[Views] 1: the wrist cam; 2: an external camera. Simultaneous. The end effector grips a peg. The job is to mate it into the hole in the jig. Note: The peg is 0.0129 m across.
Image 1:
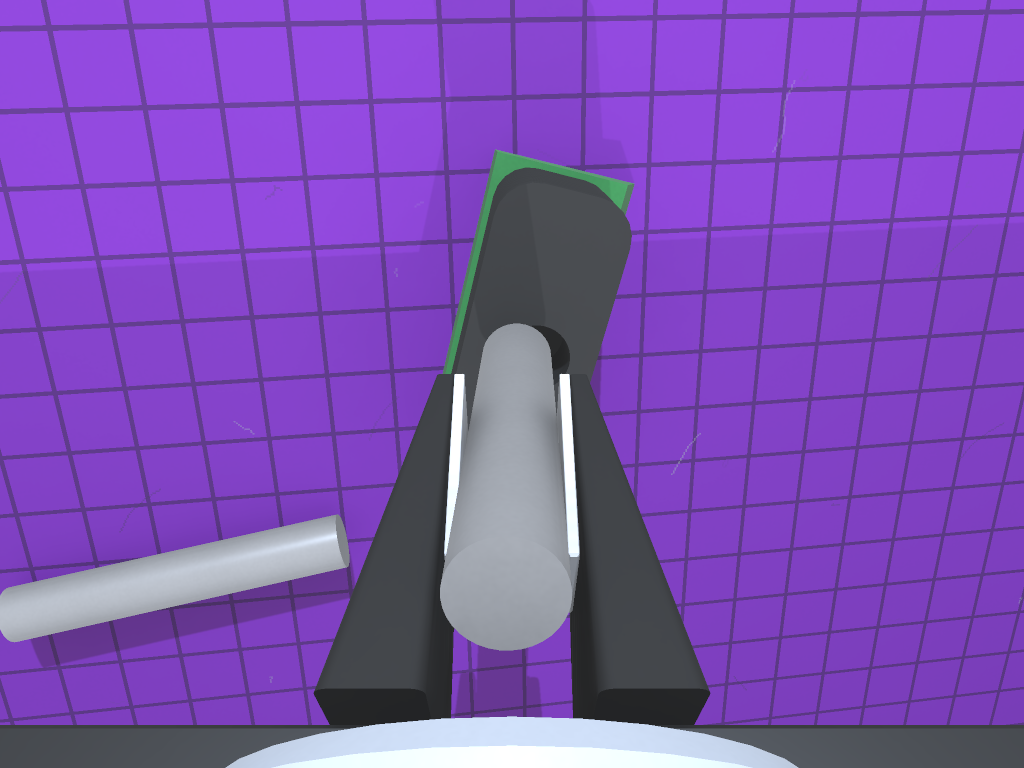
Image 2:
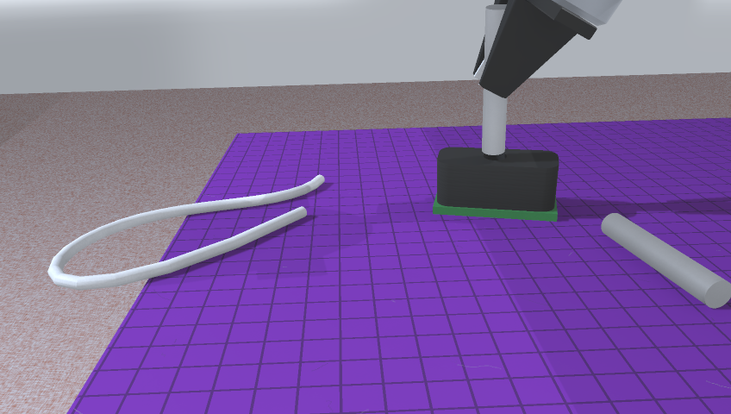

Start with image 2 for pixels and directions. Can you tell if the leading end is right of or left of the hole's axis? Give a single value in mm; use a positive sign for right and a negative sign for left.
-1.1
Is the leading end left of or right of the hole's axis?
left
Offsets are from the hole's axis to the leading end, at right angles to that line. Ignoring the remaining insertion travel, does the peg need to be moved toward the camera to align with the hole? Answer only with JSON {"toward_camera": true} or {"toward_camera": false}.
{"toward_camera": false}
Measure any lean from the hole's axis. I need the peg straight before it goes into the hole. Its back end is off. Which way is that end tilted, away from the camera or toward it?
Toward the camera.
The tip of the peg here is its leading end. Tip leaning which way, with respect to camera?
Away from the camera.
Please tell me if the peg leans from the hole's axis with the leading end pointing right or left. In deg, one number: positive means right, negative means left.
1
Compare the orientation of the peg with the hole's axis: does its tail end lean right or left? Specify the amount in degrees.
left, 1°
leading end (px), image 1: (516, 356)
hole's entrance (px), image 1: (535, 358)
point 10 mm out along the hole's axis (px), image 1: (538, 375)
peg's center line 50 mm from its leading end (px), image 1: (511, 469)
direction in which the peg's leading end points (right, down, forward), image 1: [0.02, -0.32, 0.95]
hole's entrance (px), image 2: (495, 156)
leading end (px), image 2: (493, 150)
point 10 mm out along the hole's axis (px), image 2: (495, 139)
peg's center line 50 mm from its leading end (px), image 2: (496, 63)
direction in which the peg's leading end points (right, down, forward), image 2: [0.07, 0.86, 0.50]
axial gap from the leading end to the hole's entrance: 5.2 mm
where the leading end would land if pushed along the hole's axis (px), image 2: (492, 158)
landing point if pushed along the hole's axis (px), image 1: (515, 348)
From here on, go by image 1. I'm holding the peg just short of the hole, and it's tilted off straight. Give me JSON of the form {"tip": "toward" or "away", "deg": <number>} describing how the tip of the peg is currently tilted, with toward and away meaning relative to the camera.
{"tip": "away", "deg": 2}
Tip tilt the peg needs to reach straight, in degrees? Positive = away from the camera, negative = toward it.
-2°
